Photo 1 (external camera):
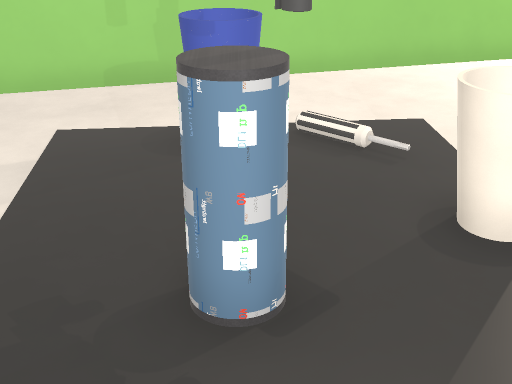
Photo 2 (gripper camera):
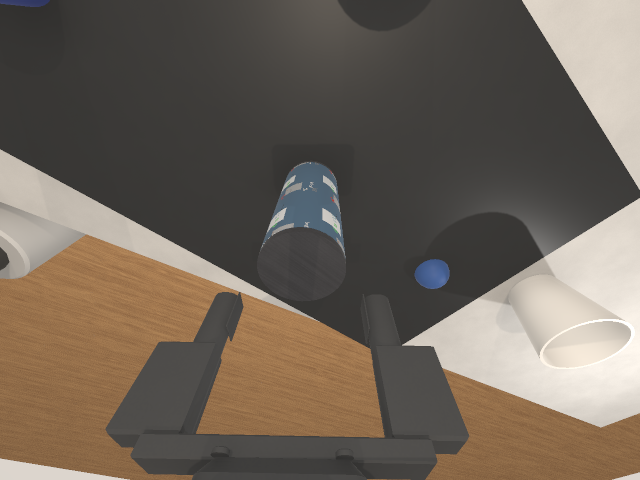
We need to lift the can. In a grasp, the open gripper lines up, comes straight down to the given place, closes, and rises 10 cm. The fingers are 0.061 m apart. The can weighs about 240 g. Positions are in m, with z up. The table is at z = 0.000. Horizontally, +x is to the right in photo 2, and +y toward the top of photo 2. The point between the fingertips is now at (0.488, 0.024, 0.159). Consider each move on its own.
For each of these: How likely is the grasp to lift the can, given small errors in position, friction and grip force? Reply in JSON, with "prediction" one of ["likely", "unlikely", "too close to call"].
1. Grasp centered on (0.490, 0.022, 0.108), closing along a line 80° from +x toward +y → {"prediction": "likely"}
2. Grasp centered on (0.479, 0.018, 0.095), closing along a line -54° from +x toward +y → {"prediction": "likely"}
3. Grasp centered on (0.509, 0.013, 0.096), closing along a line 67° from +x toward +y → {"prediction": "unlikely"}
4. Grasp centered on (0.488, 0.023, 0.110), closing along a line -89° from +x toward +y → {"prediction": "likely"}
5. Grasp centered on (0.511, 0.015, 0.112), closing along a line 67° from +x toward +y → {"prediction": "unlikely"}
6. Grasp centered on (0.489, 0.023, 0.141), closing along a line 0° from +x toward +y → {"prediction": "unlikely"}
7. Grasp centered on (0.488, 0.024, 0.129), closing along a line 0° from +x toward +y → {"prediction": "likely"}
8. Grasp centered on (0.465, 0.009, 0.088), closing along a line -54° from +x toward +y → {"prediction": "unlikely"}
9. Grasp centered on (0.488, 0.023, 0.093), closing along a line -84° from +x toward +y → {"prediction": "likely"}
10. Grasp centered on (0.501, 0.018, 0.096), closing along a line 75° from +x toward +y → {"prediction": "too close to call"}
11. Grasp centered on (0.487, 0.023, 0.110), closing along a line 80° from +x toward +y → {"prediction": "likely"}
